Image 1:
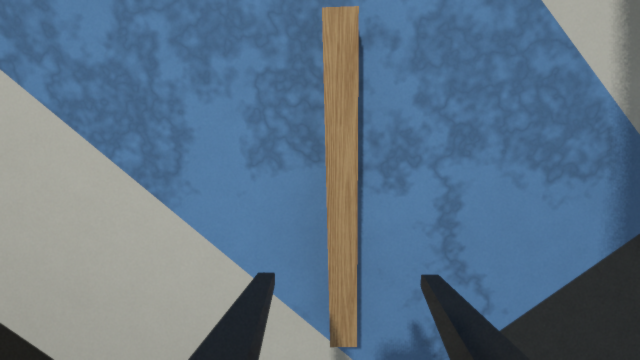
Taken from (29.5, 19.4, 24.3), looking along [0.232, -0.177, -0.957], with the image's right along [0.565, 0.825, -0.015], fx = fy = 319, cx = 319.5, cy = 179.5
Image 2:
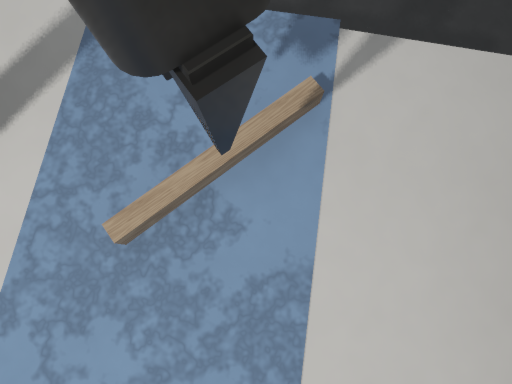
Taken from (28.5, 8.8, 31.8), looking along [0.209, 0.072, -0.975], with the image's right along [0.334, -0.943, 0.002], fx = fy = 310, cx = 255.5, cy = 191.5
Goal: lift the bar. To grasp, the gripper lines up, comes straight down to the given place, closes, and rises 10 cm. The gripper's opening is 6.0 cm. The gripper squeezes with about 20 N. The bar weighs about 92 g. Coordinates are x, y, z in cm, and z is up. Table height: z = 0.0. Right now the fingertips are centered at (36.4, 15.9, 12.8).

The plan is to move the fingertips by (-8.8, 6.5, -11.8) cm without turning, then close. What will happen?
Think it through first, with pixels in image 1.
Open fingertips: (300, 31) and (390, 31)
Their height above the table: 1.1 cm
Way in: clear.
The fingers overlap it by 1.6 cm from their tips.
Width at the pads: 2.1 cm
Once gripped, the pads press on it head-on.
Weight: about 92 g
Center of mass: (341, 198), 11.7 cm horizontally from the middle of where it's gripped
The pads can hold that.
Answer: It's held firmly, and lifts cleanly.

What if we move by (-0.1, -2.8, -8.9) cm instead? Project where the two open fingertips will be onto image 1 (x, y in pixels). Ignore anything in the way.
(260, 221) and (347, 222)

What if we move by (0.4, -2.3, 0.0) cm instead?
(237, 310) and (378, 312)

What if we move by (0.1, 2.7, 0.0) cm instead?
(330, 246) and (481, 248)

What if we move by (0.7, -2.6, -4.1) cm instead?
(254, 266) and (363, 267)

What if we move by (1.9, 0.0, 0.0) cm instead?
(301, 309) and (443, 311)

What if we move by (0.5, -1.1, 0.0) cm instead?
(261, 299) and (403, 301)

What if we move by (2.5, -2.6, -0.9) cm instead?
(265, 330) and (392, 332)

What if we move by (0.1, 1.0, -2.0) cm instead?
(300, 243) and (429, 245)
